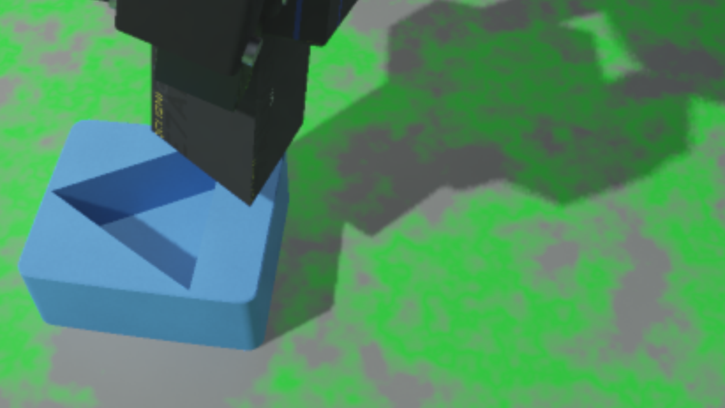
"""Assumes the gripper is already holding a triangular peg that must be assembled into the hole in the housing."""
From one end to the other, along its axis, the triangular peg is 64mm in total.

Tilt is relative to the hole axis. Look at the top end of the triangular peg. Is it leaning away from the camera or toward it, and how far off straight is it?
Away from the camera, 13 degrees
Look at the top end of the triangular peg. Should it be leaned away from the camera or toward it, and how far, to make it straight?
Toward the camera, 13 degrees
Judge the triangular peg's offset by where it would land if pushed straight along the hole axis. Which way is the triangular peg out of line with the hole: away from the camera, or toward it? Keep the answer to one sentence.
It is out of line away from the camera.
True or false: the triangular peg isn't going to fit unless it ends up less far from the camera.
True
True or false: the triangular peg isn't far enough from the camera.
False
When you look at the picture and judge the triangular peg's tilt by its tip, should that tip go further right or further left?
The tip should go further right.
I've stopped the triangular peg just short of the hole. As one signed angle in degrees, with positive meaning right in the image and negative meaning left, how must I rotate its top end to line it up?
-9°
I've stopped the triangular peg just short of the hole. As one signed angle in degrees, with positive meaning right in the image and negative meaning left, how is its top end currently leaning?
9°
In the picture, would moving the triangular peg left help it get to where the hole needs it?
Yes
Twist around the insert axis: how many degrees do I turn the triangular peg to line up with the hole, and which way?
10°, counterclockwise
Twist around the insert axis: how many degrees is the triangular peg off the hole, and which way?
10°, clockwise
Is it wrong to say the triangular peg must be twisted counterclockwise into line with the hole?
No
